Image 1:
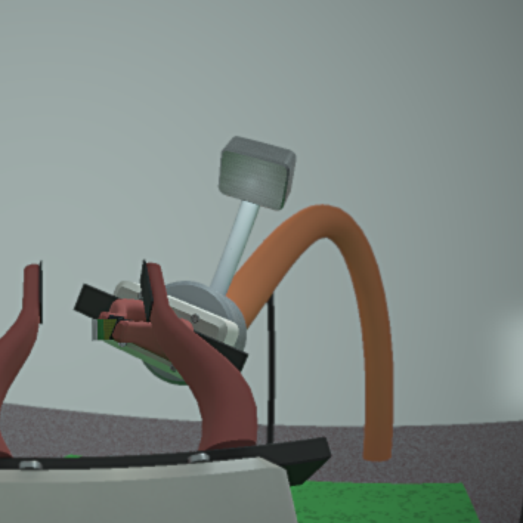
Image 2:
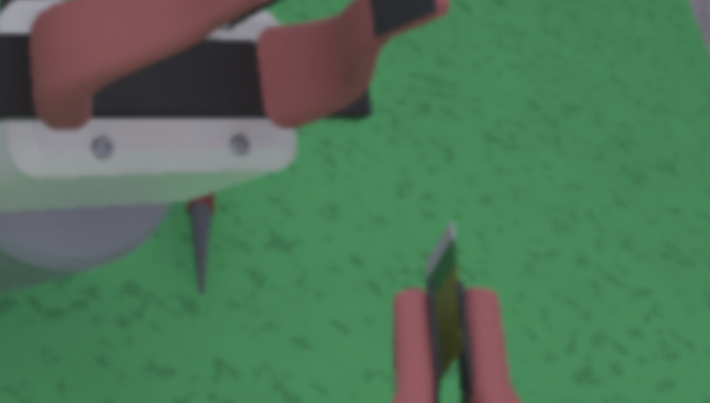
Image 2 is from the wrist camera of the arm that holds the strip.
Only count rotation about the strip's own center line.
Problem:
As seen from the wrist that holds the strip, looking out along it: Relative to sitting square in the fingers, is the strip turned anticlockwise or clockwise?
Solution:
Clockwise

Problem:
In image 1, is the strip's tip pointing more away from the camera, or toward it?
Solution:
Toward

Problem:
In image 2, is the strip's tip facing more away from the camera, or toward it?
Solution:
Away

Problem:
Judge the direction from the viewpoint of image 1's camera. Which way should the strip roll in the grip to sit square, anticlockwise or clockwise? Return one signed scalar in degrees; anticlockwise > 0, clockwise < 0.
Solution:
-24

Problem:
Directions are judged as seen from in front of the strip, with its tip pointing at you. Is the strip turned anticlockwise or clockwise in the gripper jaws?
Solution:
Anticlockwise

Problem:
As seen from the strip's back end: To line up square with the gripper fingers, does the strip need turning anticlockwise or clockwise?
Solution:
Anticlockwise
